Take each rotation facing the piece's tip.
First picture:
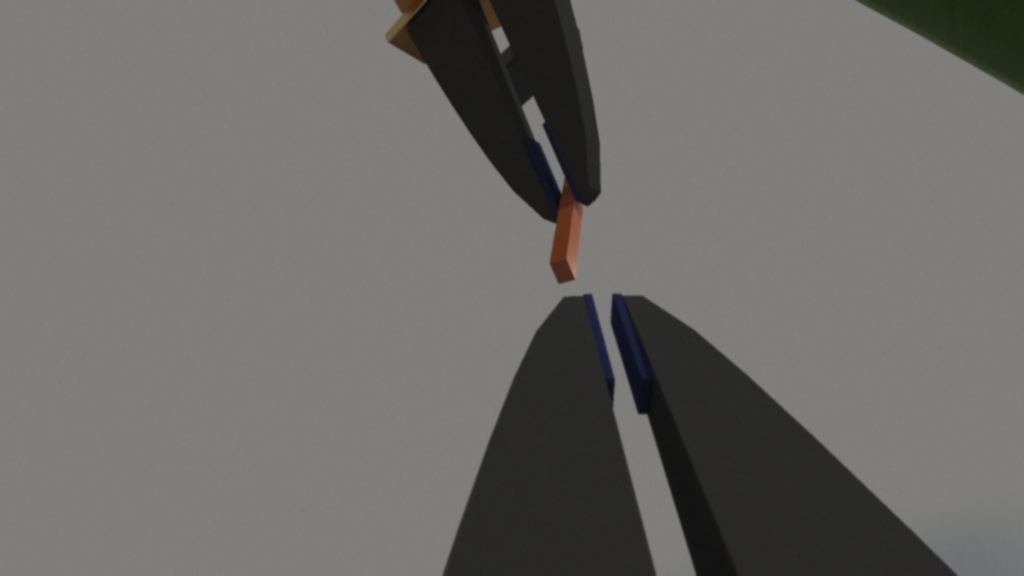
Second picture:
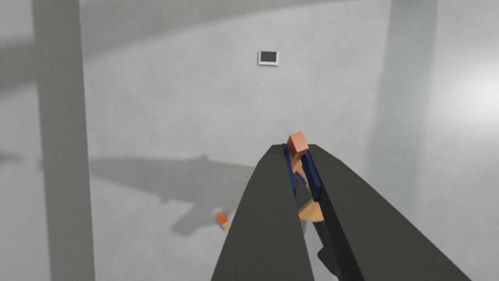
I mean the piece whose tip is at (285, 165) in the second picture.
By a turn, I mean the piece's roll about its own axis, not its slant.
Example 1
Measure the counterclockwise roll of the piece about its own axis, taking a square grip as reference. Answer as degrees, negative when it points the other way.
-20

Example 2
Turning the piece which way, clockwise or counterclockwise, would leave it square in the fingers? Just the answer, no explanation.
counterclockwise
